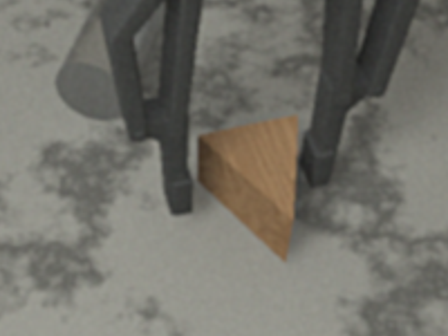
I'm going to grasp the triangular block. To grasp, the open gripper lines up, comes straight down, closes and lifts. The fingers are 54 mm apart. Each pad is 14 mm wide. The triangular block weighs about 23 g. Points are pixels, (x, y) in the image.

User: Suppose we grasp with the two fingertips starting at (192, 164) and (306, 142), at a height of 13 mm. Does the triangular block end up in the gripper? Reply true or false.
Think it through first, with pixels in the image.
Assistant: Way in: clear.
The fingers overlap it by 17 mm from their tips.
Width at the pads: 46 mm
Once gripped, the pads press on it head-on.
Weight: about 23 g
Center of mass: (260, 178), 17 mm horizontally from the middle of where it's gripped
The pads can hold that.
Answer: true
